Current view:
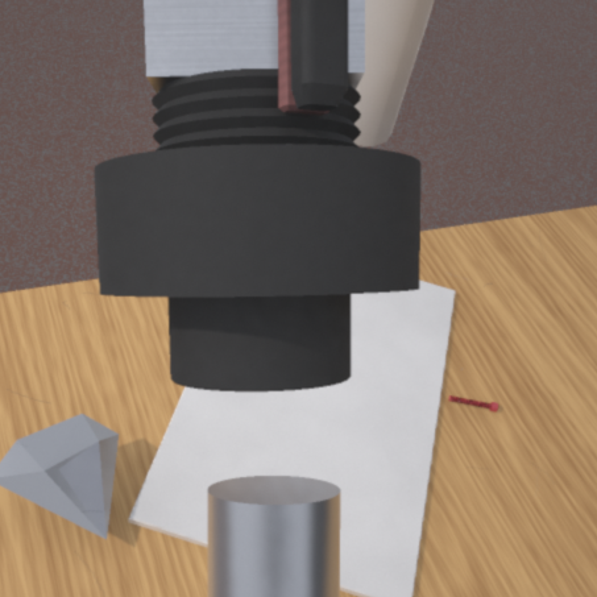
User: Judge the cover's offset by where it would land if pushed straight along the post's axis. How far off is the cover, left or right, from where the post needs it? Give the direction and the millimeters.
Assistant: 1.9 mm left
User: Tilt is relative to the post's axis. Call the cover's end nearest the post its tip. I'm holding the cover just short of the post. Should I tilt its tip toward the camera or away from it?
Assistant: Toward the camera.
